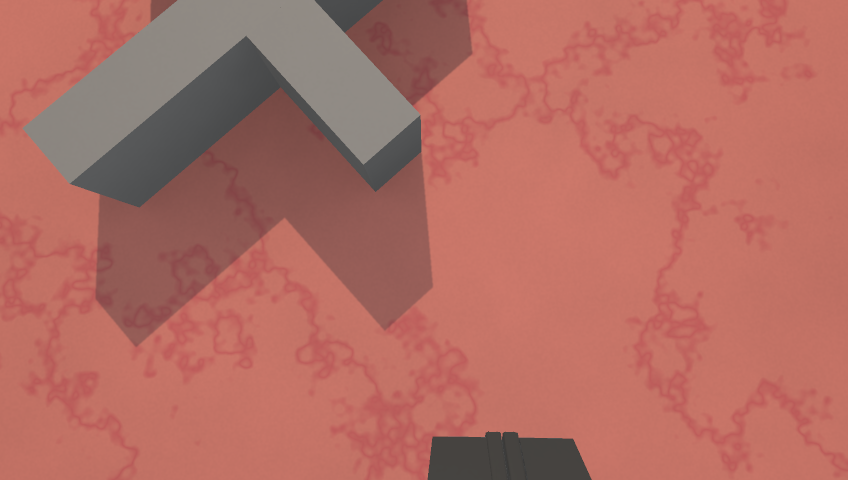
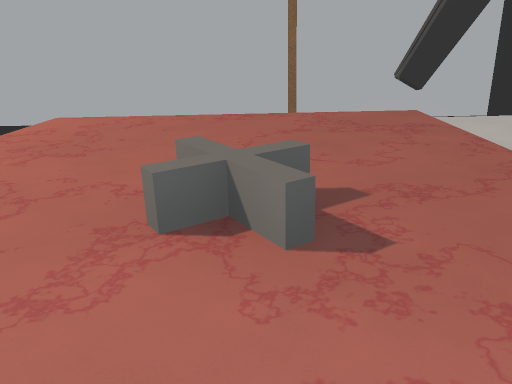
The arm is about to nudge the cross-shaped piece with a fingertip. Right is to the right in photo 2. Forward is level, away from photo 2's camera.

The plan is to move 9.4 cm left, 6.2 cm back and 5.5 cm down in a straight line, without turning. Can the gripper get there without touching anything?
No.
